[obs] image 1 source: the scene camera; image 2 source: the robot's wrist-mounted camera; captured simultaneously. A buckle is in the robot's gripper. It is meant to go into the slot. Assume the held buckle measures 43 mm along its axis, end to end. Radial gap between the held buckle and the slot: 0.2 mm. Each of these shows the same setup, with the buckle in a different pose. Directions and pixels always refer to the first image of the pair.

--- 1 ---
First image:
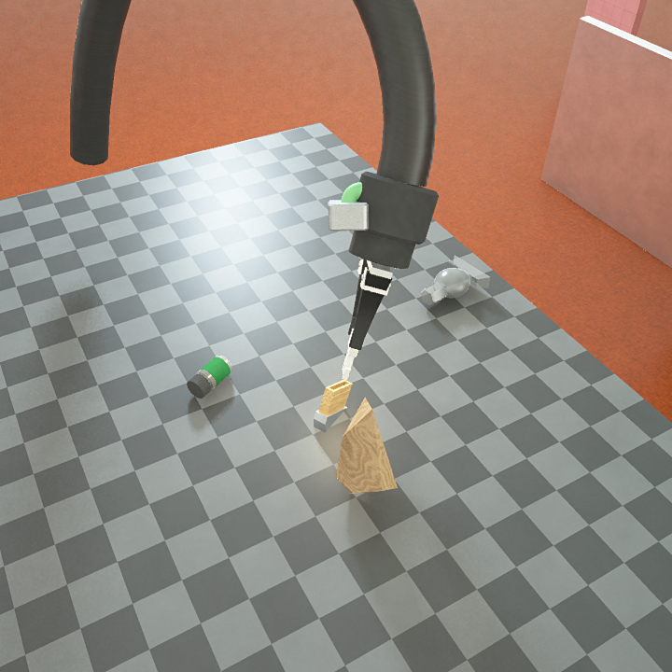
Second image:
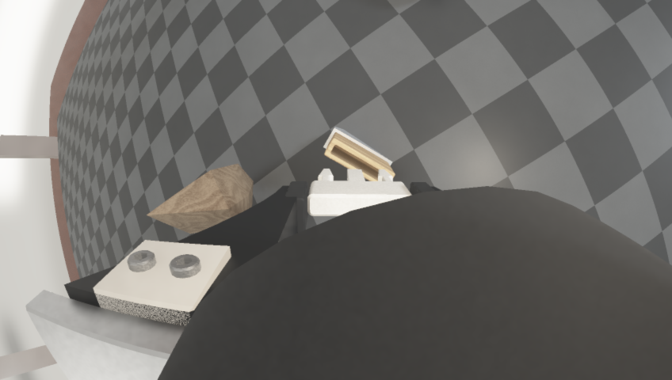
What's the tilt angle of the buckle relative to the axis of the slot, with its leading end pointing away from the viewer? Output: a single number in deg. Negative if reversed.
-2
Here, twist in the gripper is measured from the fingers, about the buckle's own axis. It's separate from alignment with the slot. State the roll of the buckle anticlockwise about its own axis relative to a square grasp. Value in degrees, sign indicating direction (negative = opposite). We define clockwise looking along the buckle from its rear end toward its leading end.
0
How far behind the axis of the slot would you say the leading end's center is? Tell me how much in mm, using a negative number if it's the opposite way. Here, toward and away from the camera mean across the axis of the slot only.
-3
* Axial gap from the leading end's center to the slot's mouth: 14 mm

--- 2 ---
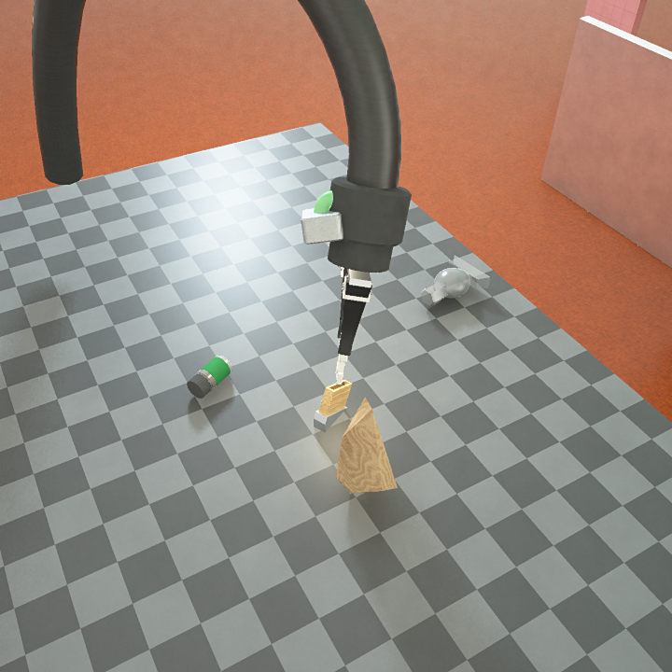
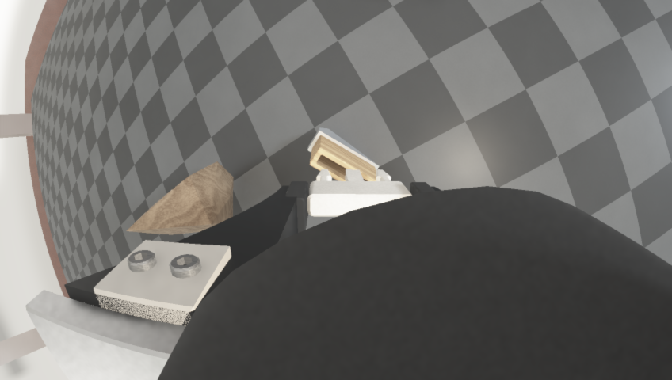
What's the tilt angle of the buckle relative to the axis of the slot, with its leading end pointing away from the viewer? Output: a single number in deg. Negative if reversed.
1
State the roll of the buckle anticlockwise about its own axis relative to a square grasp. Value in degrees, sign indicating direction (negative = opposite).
0
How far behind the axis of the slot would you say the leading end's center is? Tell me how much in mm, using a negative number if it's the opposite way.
1
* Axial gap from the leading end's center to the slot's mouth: 6 mm

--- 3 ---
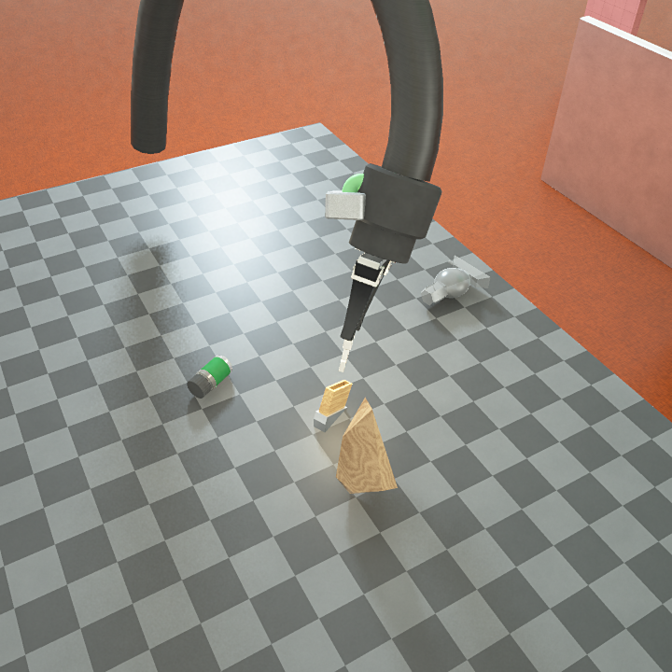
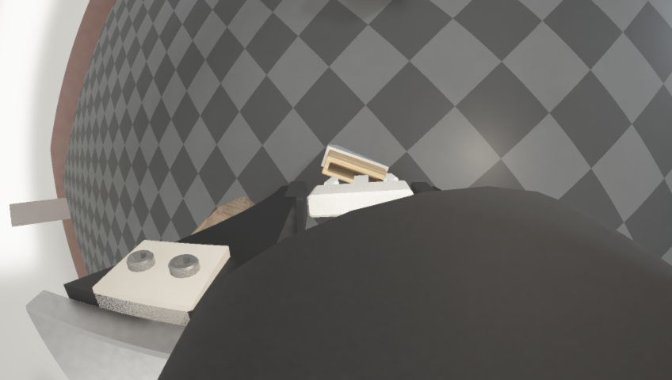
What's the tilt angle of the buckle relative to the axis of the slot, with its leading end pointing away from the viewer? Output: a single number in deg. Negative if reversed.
4
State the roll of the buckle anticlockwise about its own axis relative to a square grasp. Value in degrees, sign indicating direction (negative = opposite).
5
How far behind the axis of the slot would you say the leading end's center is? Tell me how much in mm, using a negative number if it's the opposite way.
1
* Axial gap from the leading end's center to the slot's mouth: 21 mm

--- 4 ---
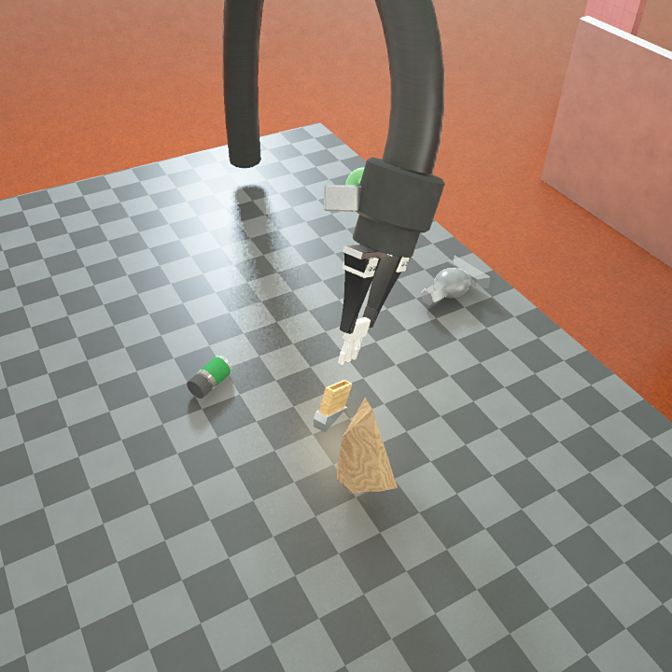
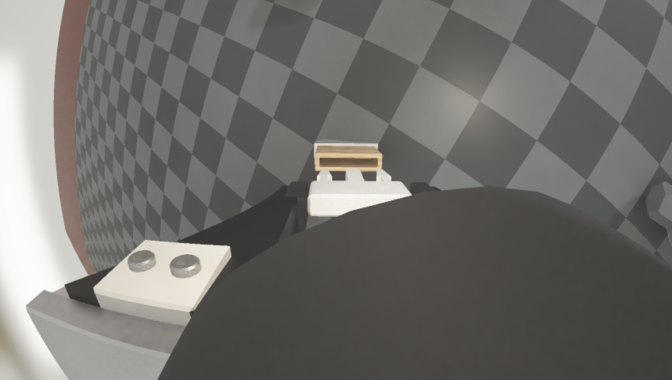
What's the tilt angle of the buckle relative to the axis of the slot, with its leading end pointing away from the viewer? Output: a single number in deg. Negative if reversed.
0
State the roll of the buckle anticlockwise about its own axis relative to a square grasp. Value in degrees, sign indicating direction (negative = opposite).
0
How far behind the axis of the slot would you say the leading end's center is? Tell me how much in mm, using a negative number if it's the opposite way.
0
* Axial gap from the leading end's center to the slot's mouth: 27 mm

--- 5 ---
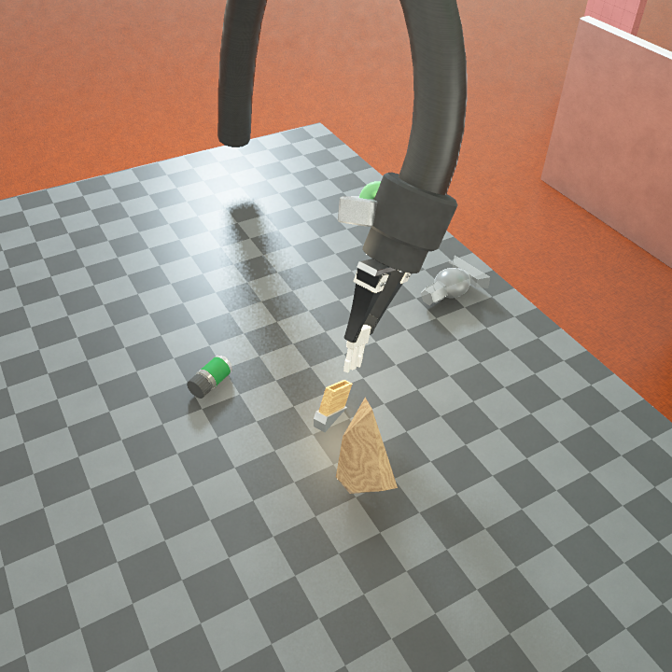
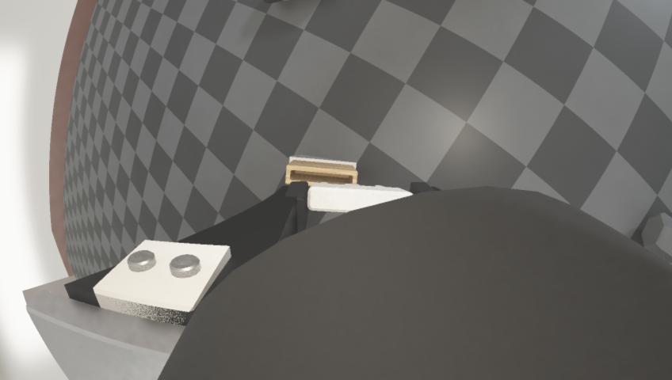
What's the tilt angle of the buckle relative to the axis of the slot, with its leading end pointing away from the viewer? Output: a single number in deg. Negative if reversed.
-2
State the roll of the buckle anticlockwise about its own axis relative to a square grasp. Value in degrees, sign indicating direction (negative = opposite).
-3
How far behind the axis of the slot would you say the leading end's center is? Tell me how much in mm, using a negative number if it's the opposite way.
13
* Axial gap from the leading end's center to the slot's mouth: 16 mm
